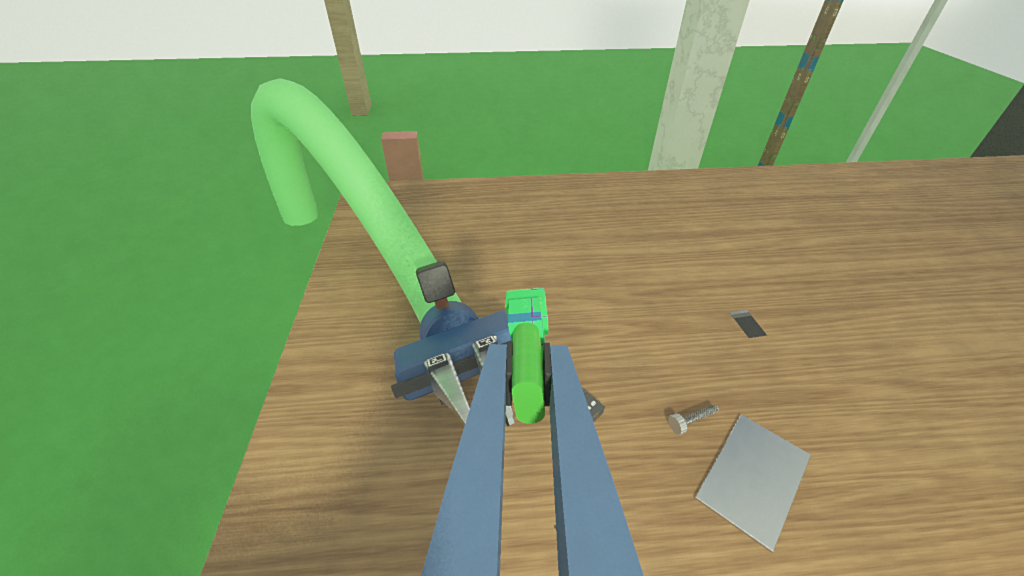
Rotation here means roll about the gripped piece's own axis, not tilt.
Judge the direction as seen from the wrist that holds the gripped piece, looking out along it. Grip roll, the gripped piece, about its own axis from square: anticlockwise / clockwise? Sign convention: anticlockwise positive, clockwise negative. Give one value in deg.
+8

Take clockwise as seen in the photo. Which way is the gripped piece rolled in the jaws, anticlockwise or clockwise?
anticlockwise

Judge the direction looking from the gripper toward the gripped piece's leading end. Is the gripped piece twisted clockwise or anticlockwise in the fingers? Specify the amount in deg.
8° anticlockwise

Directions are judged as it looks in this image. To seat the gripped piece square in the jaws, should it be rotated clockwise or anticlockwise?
clockwise
